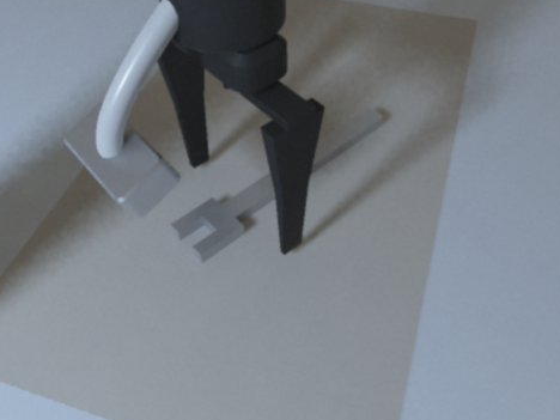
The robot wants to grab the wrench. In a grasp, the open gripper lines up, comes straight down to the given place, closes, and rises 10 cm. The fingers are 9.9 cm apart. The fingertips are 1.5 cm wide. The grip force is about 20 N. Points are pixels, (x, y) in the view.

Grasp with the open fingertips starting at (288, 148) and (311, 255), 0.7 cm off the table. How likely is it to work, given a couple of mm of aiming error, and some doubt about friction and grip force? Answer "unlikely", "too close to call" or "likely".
too close to call
